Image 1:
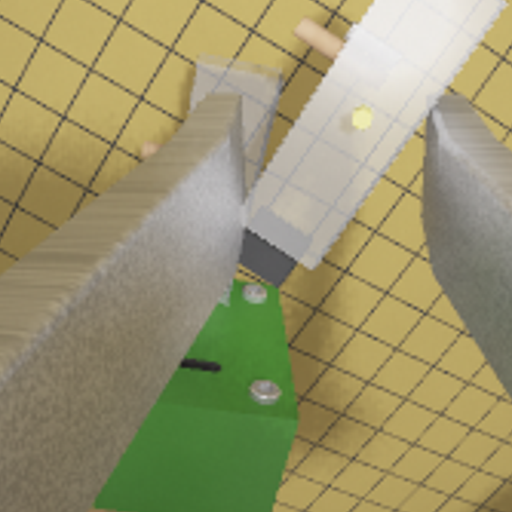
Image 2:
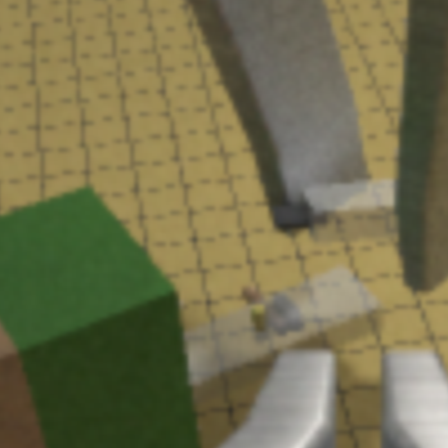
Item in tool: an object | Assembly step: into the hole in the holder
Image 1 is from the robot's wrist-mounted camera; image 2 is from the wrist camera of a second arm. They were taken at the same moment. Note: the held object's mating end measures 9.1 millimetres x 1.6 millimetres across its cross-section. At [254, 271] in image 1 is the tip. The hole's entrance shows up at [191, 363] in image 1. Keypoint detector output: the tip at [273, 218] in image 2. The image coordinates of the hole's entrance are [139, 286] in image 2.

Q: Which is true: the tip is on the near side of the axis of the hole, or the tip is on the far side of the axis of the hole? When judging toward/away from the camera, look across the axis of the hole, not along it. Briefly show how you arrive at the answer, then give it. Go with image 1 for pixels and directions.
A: Image 1: tip at [254, 271], hole at [191, 363]
Image 2: tip at [273, 218], hole at [139, 286]
Let g be the gap along the axis, d the offset away from image 1's camera, and s the offset to the right in image 1
s ≈ 6.5 mm
In image 1 it looks 15.2 mm out along the axis: 0.8 g + 0.59 d - 0.02 s = 15.2
In image 2 it looks 25.9 mm out along the axis: 0.97 g - 0.14 d + 0.22 s = 25.9
Solving: g = 24.2 mm, d = -6.9 mm
Answer: Near side

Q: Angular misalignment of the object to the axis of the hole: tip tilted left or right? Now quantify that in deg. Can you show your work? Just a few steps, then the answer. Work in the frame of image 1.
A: Tip at [254, 271]
30 mm back along its center line: [369, 103]
If it were straight, that would be at [300, 78]
The difference has a component of 74.4 px right
At about 7.33 px/mm, that's 74.4 / 7.33 = 10.2 mm
Its back end leans asin(10.2 / 30) = 20° that way, so its tip points left
Answer: 20 degrees left

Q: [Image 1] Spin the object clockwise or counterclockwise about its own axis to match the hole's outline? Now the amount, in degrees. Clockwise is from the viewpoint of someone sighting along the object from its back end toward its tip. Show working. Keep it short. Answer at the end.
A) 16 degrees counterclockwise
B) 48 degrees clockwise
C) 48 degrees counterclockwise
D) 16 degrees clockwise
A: Across its tip, its midline runs from [230, 255] to [278, 287]
Matched to the hole, that would run from [229, 258] to [278, 283]
So it's rolled about 16° clockwise
Answer: A

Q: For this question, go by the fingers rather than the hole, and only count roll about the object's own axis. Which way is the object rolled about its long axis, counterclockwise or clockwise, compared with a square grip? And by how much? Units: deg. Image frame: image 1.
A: 4 degrees clockwise

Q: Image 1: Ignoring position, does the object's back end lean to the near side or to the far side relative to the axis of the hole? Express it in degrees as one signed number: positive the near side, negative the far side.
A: -6

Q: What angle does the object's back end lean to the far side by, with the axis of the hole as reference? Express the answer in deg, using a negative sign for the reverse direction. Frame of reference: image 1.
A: 6
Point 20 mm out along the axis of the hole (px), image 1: [212, 263]
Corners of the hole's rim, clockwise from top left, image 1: [165, 356], [218, 364], [218, 370], [164, 363]
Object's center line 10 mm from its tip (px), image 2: [330, 213]
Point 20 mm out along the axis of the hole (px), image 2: [240, 247]
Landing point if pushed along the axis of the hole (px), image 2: [146, 266]
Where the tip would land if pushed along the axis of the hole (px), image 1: [224, 397]

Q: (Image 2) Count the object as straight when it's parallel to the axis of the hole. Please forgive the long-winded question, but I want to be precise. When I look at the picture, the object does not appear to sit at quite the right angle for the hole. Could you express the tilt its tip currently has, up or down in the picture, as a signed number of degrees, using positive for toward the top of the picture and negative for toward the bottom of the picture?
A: +15°

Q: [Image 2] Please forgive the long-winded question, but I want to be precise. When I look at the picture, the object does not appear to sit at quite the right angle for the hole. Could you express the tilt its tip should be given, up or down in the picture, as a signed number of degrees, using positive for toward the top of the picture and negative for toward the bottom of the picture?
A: -15°

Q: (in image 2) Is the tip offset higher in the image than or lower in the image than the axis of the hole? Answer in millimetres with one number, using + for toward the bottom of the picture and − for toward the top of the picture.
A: -2.7
